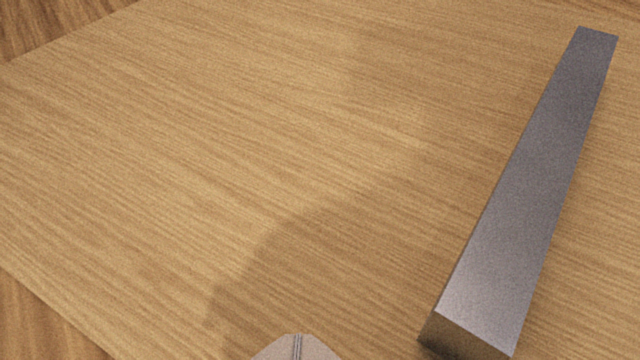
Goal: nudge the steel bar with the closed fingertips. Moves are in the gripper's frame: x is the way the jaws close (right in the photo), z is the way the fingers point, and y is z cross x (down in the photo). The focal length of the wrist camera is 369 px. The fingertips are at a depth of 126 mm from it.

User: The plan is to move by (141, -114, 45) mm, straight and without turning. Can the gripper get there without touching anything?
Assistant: Yes
